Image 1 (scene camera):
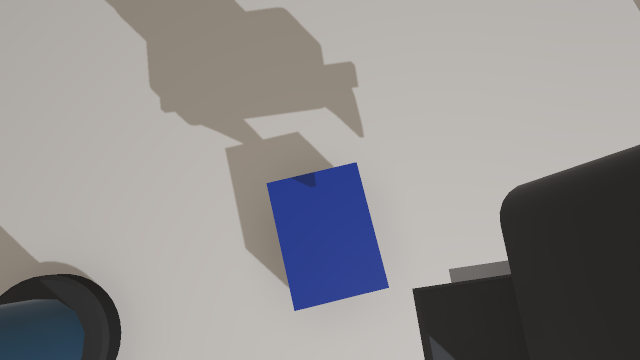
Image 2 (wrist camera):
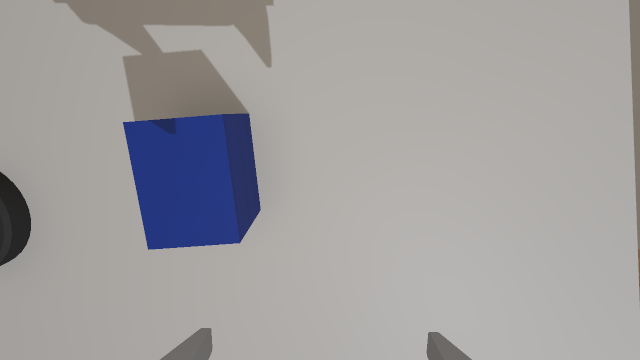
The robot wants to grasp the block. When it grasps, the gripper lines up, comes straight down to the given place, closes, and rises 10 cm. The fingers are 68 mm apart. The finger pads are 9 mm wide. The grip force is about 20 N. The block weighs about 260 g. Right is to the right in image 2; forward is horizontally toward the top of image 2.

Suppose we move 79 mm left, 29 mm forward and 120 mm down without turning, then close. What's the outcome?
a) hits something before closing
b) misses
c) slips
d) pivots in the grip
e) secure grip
e
